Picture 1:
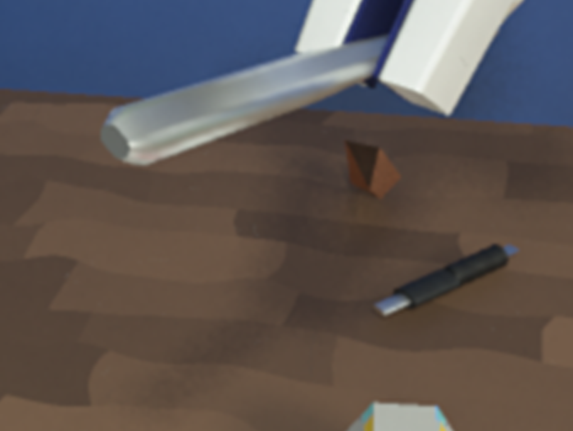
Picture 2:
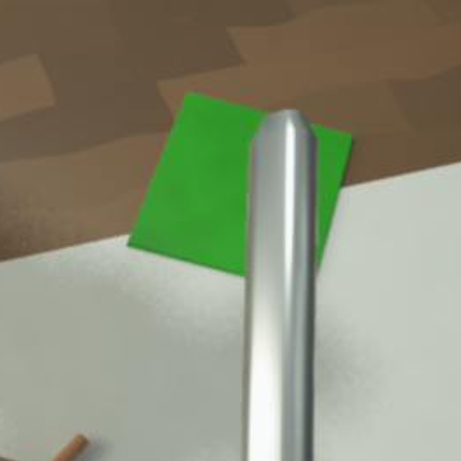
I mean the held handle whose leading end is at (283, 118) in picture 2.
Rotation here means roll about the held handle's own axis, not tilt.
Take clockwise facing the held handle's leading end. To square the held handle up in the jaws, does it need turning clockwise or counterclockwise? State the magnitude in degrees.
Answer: 27.1 deg counterclockwise
